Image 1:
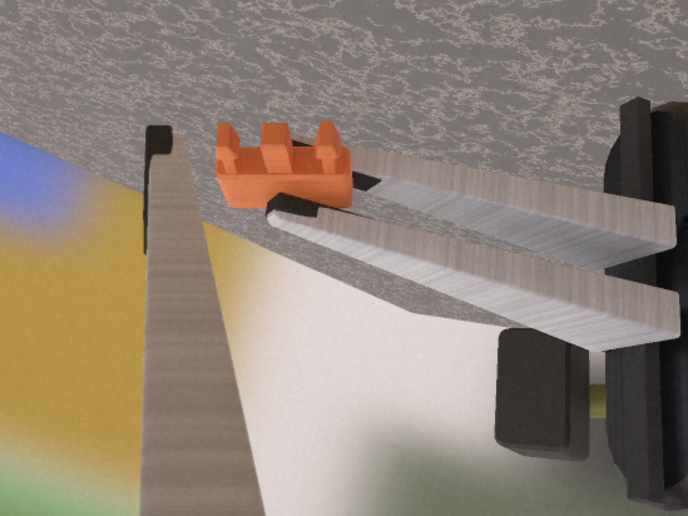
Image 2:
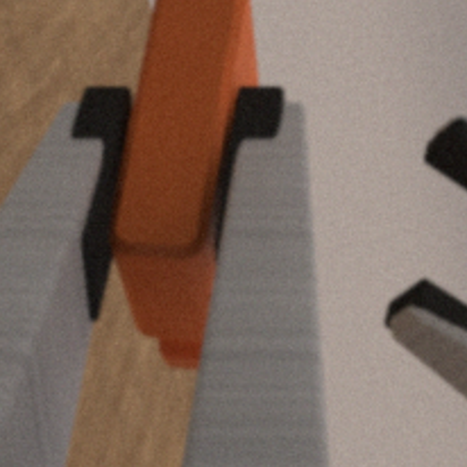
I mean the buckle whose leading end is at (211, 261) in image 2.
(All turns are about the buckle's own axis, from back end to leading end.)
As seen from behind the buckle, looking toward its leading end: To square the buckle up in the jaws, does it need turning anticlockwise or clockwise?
anticlockwise
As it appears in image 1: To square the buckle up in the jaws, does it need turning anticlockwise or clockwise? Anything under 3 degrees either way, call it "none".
clockwise
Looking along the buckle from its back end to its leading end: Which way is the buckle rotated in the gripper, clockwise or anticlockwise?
clockwise
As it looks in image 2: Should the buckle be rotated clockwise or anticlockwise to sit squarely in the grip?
anticlockwise
